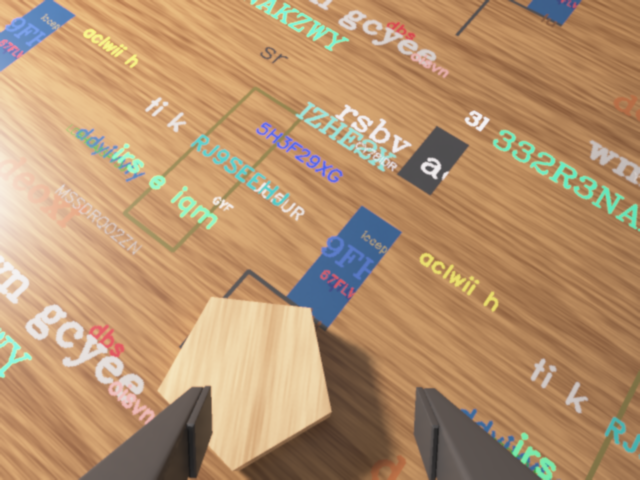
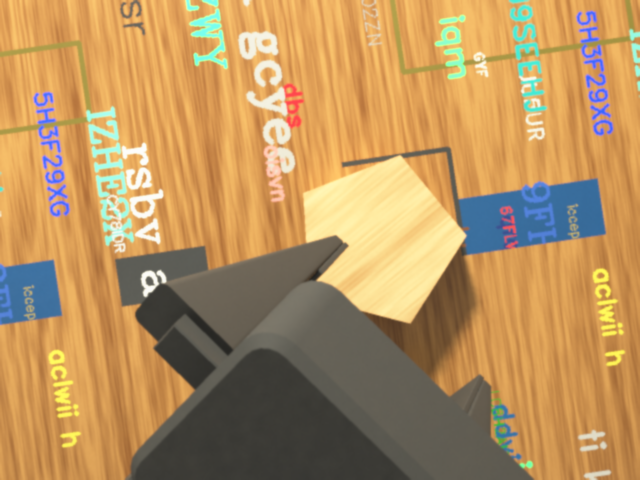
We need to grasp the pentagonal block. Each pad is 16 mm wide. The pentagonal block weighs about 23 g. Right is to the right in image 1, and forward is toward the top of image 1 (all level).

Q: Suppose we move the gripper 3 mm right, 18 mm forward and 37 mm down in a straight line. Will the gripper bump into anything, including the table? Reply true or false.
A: true
